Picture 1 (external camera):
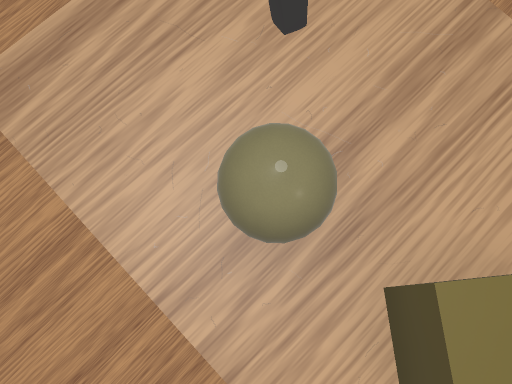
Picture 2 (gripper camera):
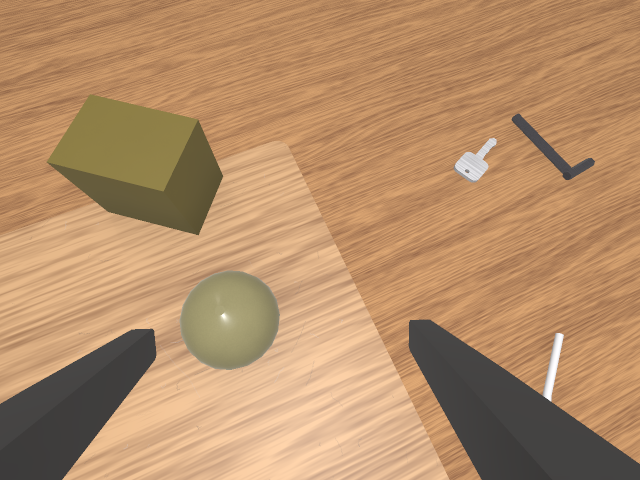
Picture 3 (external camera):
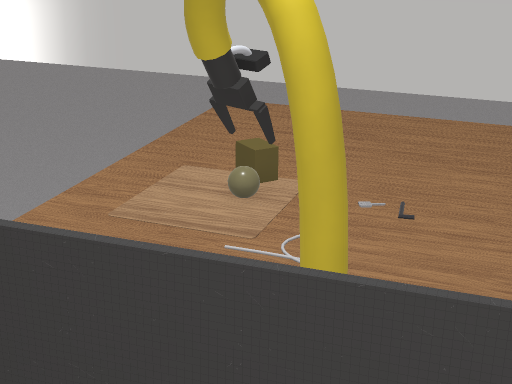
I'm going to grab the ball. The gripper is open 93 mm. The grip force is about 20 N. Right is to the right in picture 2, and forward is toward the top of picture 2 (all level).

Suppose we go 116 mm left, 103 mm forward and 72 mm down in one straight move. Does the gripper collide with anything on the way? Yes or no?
No
